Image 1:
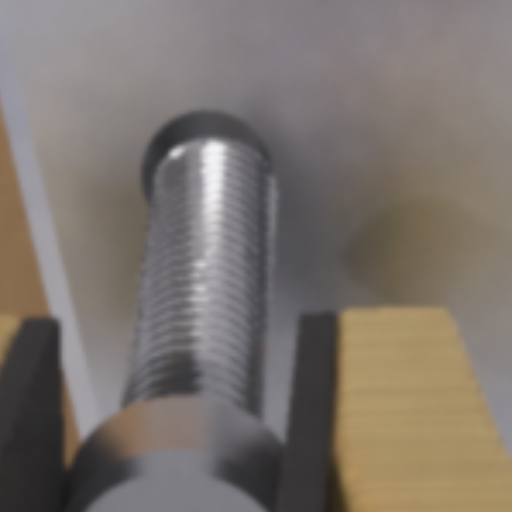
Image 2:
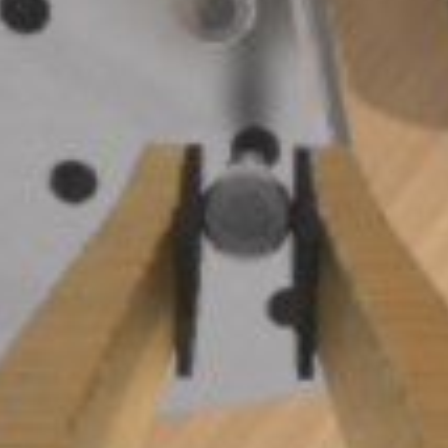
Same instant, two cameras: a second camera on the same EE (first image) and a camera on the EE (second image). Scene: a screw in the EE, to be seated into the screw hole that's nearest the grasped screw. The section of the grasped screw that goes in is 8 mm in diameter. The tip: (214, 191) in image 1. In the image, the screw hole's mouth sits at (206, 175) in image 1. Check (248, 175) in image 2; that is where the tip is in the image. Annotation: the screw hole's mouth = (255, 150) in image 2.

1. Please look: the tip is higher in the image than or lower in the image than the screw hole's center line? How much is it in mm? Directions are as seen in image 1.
0 mm
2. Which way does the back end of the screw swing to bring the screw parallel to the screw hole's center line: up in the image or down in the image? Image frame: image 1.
up
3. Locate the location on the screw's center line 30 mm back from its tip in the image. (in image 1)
(187, 458)
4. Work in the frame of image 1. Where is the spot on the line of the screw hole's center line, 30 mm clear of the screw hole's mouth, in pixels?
(170, 245)
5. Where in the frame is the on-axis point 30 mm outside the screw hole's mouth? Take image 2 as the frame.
(255, 243)
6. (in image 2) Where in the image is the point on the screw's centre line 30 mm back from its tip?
(247, 204)
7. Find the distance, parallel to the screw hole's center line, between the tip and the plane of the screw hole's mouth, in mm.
9 mm
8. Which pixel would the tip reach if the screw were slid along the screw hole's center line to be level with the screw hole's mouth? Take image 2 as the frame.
(249, 150)
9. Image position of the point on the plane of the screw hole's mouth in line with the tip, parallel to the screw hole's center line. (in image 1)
(223, 173)
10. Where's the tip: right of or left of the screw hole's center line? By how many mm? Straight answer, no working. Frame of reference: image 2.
left, 1 mm
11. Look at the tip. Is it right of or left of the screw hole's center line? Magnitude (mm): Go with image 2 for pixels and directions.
left, 1 mm
